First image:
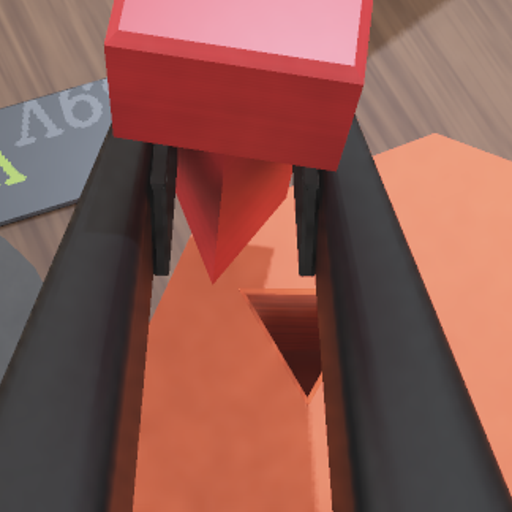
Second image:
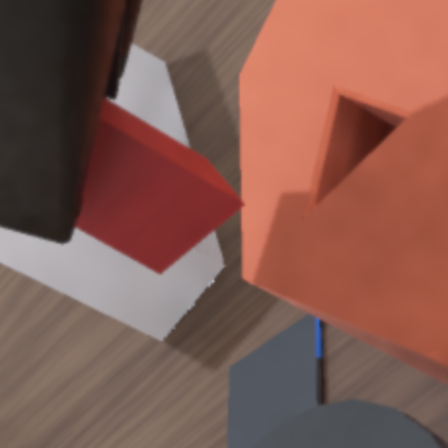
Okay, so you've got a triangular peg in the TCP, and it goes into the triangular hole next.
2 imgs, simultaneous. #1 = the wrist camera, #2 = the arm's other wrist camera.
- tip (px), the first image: (223, 219)
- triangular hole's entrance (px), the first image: (306, 326)
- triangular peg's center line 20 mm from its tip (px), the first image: (230, 154)
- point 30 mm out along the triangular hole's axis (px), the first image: (325, 246)
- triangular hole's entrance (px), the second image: (348, 138)
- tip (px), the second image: (203, 212)
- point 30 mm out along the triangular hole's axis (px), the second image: (131, 12)
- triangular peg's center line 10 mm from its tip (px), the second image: (132, 171)
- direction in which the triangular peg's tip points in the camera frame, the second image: [0.82, 0.49, 0.29]
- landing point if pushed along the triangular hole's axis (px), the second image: (266, 245)
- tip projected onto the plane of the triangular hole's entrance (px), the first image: (222, 245)
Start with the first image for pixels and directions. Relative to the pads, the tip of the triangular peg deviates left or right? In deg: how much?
3° left
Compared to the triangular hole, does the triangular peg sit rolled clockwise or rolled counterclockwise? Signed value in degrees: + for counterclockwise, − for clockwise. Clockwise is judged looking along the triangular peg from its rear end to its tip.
-8
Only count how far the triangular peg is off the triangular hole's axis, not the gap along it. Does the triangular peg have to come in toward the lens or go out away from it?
in
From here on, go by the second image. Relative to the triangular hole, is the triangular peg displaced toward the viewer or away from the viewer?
Away from the viewer
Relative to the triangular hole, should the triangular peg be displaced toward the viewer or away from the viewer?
Toward the viewer
